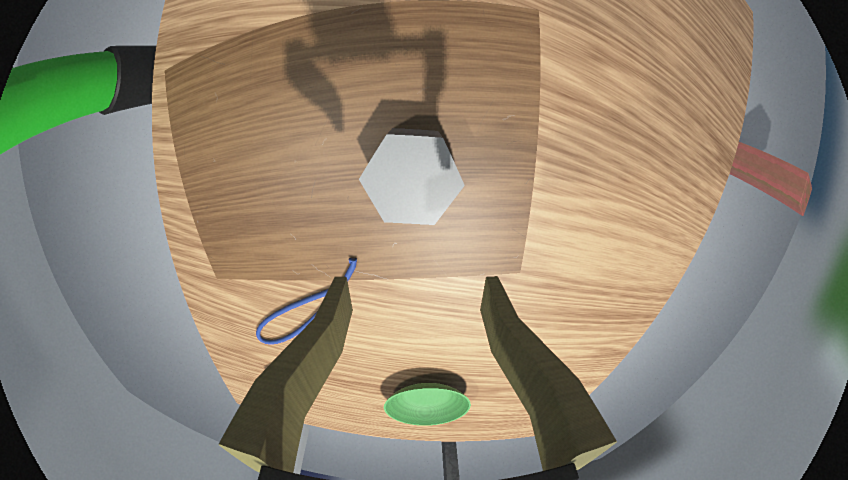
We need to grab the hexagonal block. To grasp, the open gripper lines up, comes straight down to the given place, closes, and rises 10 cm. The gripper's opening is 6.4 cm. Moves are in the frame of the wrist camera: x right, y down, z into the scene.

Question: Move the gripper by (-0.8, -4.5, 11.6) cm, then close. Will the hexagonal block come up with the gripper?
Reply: No

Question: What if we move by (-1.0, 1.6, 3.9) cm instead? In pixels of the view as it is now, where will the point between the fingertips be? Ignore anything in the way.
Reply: (401, 308)

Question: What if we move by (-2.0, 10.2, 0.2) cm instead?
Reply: (383, 454)

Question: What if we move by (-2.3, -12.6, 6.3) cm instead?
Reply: (389, 107)

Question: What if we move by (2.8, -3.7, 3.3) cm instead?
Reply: (464, 222)
